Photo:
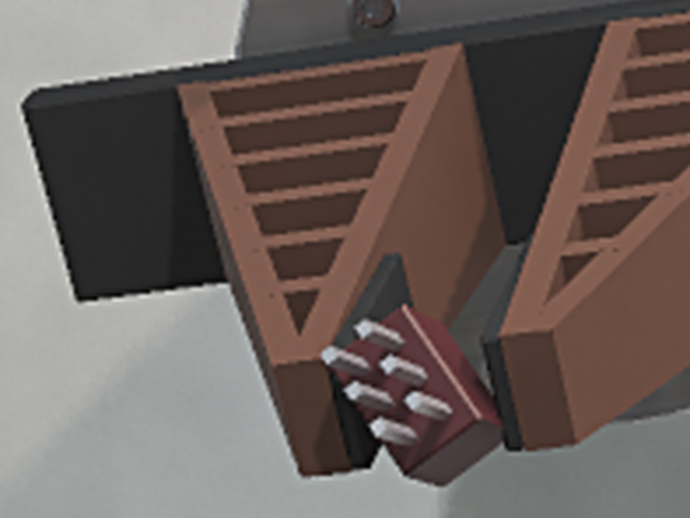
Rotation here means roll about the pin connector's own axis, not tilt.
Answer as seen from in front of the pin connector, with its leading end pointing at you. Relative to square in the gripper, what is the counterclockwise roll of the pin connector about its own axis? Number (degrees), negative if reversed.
29.5
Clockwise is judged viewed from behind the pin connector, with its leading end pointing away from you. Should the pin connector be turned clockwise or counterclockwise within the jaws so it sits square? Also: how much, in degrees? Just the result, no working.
Counterclockwise, 29.5°
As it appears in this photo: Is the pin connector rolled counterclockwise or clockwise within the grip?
Counterclockwise
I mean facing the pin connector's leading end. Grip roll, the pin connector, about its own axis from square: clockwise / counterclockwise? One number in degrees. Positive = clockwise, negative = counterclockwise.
-29.5
